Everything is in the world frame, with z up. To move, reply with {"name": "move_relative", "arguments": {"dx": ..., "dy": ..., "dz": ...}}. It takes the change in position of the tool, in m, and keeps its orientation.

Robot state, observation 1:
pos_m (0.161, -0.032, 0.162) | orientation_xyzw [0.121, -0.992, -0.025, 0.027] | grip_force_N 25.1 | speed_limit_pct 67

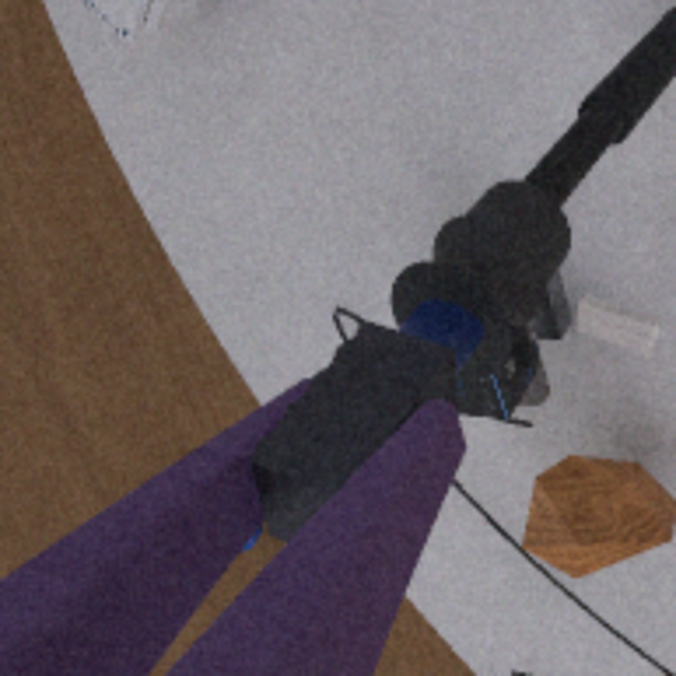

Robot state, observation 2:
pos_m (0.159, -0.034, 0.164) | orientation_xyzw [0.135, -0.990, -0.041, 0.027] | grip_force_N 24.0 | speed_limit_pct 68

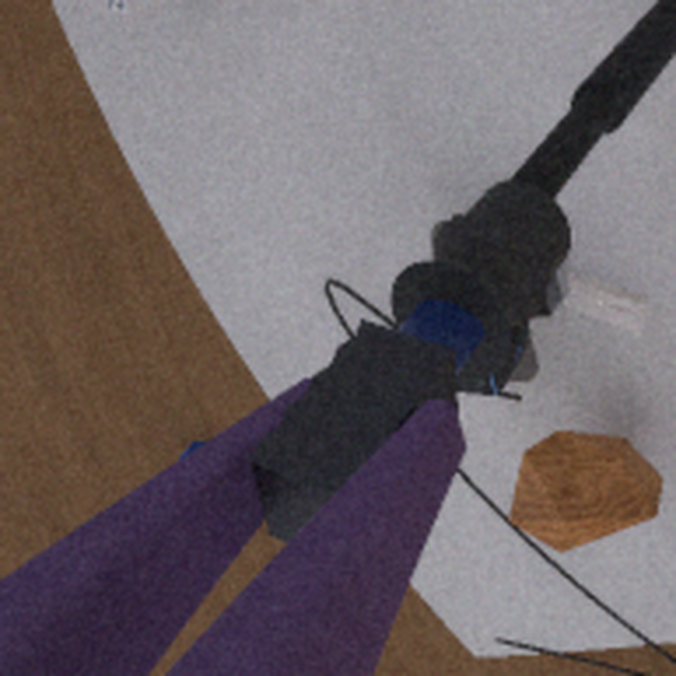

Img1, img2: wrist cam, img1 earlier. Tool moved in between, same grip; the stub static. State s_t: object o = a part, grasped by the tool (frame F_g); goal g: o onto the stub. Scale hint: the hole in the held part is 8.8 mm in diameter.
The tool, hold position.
{"name": "move_relative", "arguments": {"dx": 0.000, "dy": 0.000, "dz": 0.000}}
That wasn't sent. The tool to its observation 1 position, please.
{"name": "move_relative", "arguments": {"dx": 0.002, "dy": 0.002, "dz": -0.002}}
